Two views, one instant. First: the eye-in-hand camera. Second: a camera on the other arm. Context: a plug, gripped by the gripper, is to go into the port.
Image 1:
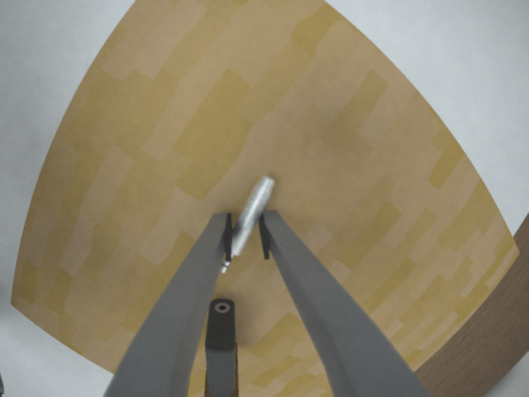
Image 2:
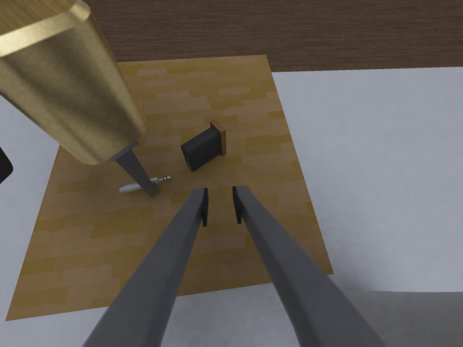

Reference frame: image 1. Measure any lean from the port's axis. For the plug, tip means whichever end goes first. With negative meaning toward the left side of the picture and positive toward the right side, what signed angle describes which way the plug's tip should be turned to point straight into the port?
+21.7°

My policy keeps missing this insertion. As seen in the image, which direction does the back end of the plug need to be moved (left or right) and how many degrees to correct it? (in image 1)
Left, 21.7 degrees

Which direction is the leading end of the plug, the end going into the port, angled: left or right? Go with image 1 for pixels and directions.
left
